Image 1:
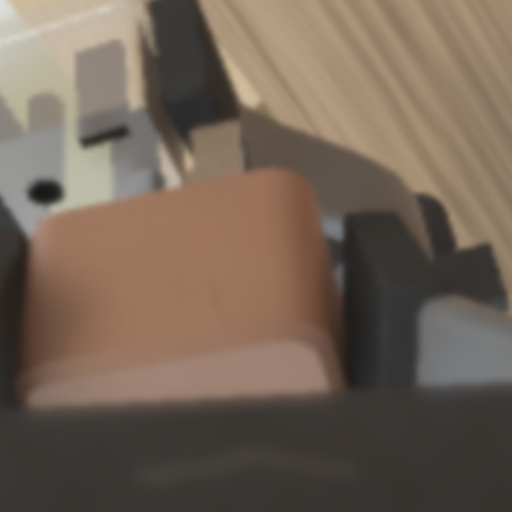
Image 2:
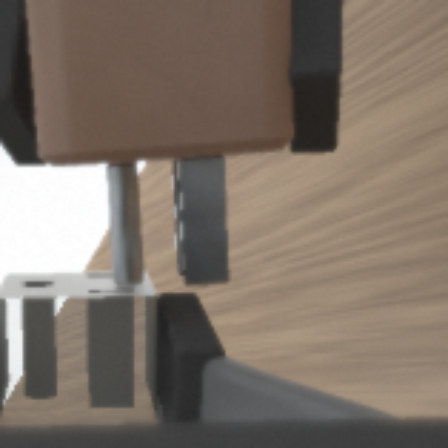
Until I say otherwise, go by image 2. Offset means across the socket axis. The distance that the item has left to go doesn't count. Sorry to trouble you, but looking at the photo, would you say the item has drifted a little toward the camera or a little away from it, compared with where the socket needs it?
toward

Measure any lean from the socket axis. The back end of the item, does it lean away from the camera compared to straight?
Yes

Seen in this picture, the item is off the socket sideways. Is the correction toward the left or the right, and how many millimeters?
Toward the left, 14.0 mm

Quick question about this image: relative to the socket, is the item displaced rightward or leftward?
It's displaced rightward.

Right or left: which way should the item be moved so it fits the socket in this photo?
left

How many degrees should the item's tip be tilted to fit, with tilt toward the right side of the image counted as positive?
-3°

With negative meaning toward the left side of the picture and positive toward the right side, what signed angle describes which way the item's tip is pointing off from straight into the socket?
+3°

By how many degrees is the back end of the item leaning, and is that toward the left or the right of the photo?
3°, toward the left.
